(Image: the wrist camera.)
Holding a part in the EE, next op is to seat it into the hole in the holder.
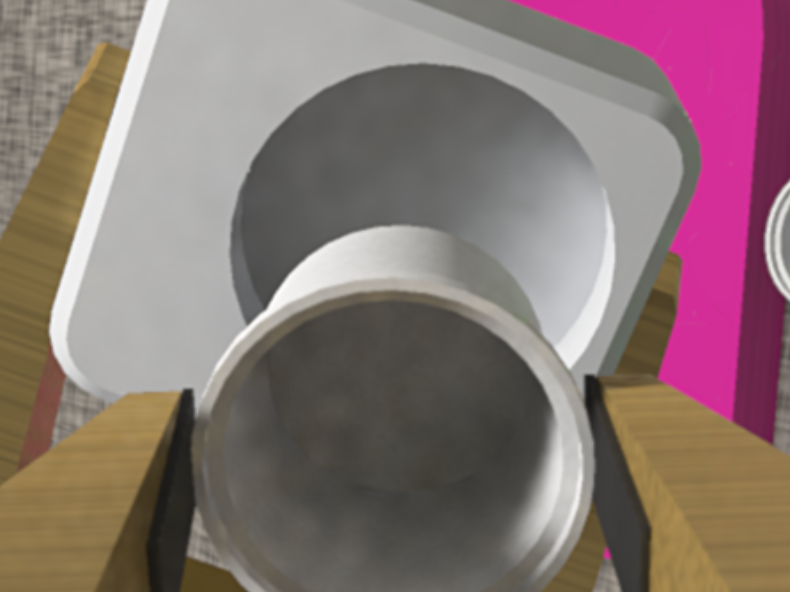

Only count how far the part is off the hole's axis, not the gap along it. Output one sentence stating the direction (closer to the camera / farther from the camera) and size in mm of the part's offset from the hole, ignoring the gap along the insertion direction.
The part is 6.2 mm farther from the camera.
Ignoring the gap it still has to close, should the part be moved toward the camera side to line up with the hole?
Yes
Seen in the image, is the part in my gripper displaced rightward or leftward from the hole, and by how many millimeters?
Leftward, 1.1 mm
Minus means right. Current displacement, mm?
1.1 mm
